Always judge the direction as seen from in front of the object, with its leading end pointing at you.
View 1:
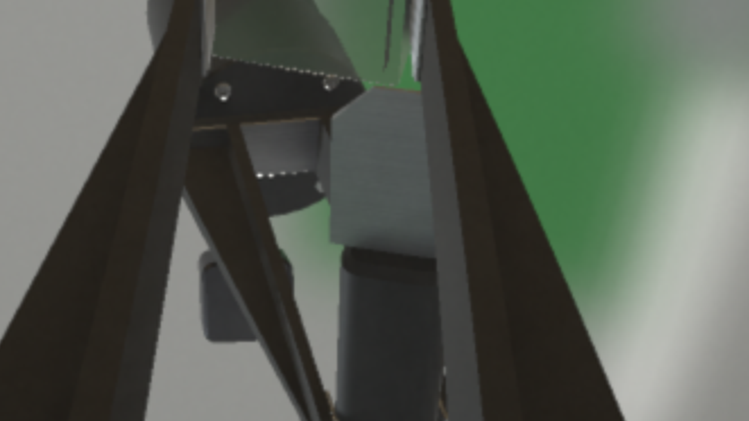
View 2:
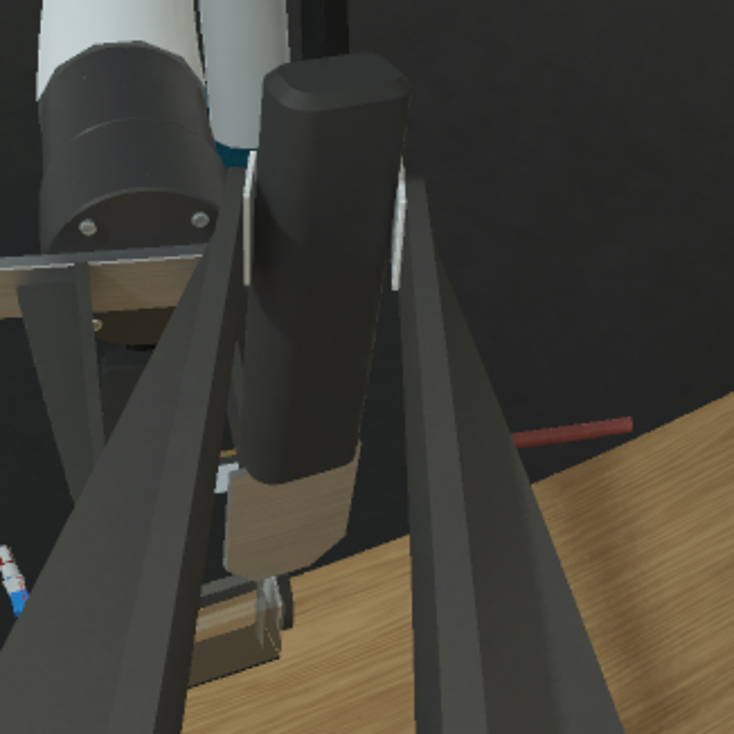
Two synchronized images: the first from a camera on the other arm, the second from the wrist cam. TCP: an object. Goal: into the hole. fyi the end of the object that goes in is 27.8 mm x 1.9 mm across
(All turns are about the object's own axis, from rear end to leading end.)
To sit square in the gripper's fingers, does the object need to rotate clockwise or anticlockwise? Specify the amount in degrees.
27 degrees anticlockwise
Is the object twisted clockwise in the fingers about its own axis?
yes
